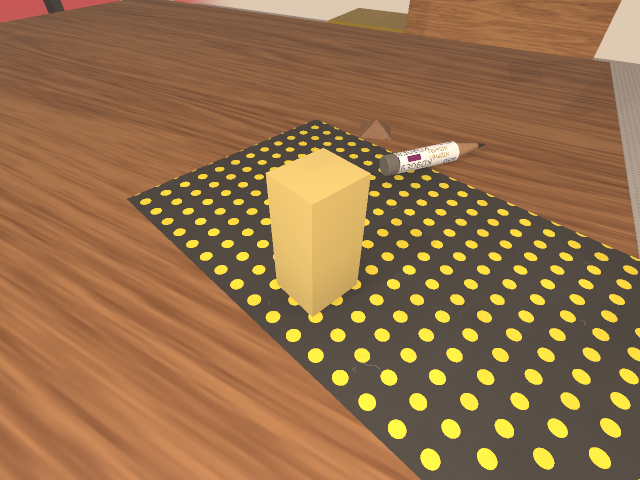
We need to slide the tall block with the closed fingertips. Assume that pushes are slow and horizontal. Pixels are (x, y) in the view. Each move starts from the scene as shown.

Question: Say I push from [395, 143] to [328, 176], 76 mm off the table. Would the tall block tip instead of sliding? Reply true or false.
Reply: true

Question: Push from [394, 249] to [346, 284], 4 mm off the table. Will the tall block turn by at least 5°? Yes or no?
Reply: Yes
